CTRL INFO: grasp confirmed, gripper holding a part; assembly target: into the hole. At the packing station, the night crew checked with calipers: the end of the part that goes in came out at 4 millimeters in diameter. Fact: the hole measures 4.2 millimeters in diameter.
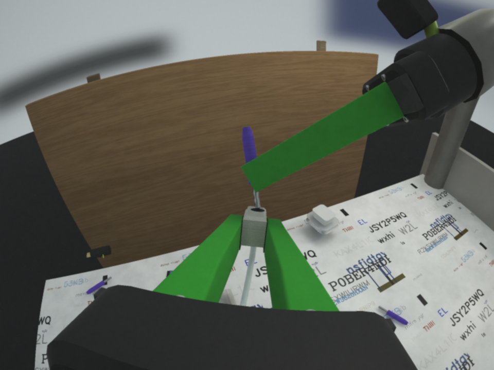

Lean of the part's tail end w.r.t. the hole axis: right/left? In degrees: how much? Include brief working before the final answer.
Tip at [258, 208]
50 mm back along its center line: [248, 139]
If it were straight, that would be at [265, 138]
The difference has a component of 16.8 px left
At about 1.41 px/mm, that's 16.8 / 1.41 = 11.9 mm
Its tail end leans asin(11.9 / 50) = 14° that way, so its tip points right
=> 14 deg left

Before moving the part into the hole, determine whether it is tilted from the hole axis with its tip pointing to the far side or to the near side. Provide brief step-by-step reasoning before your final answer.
If it were straight, the part would be seen about 77° from end-on
It's seen about 83° from end-on
Its tail end leans 83 - 77 = 6° to the far side, so its tip points to the near side
=> Near side
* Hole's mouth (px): [257, 210]
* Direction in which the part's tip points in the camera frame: [0.14, 0.99, 0.04]
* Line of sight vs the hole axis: 76 deg

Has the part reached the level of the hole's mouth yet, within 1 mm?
Yes
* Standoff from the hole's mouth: 0.5 mm
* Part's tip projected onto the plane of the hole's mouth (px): [257, 209]
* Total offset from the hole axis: 2.9 mm
